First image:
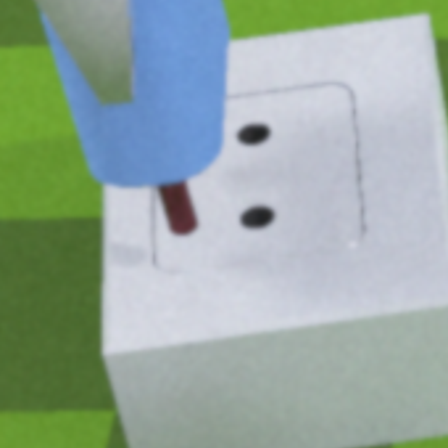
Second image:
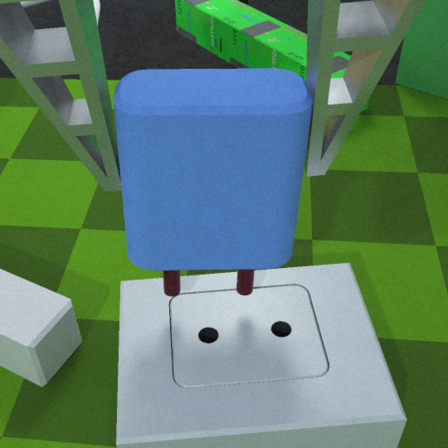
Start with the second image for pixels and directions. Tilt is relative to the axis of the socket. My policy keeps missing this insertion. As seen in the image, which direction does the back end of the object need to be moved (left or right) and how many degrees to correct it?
Left, 2 degrees
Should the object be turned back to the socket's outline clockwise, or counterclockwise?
counterclockwise
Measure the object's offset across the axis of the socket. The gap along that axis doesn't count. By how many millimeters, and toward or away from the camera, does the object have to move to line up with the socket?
8.2 mm toward the camera.
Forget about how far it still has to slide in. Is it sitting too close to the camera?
No
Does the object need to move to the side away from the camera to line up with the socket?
No
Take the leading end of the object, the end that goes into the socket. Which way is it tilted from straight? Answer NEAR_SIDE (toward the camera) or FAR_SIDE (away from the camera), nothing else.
NEAR_SIDE
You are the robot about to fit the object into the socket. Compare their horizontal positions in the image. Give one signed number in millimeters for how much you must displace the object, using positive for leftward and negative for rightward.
-9.4 mm
